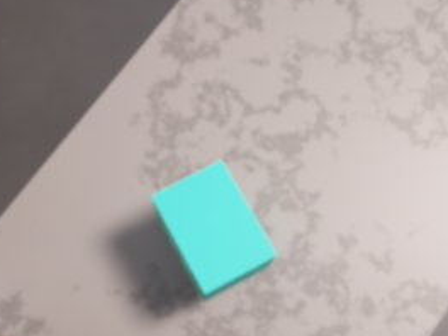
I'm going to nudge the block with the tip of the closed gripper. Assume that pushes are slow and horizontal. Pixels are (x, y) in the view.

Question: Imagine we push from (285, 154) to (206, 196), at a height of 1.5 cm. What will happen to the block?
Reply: It slides, and turns counterclockwise by about 35° (seen from above).
